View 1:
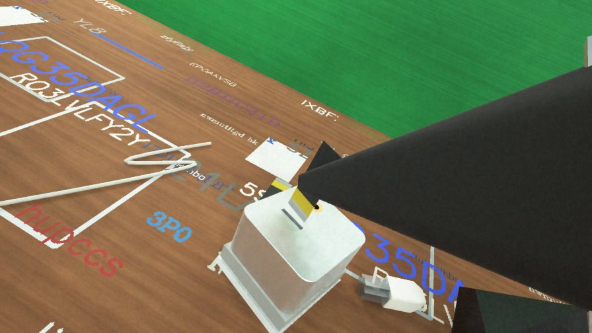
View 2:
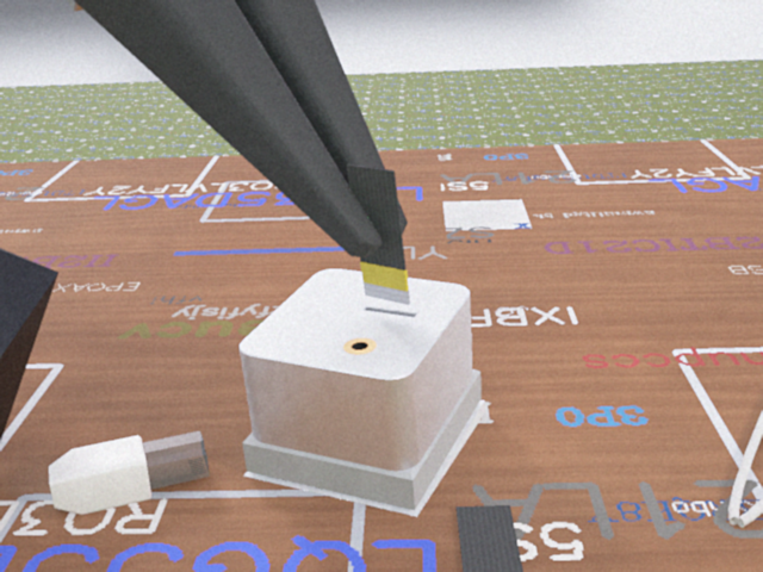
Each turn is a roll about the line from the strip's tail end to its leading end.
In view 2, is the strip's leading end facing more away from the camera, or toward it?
Away
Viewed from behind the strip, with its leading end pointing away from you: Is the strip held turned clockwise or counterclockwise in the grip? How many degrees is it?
Counterclockwise, 15°
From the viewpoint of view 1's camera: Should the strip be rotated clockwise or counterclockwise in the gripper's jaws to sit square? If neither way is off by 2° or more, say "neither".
Clockwise
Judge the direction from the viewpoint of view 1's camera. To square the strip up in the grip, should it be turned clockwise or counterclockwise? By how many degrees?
Clockwise, 15°
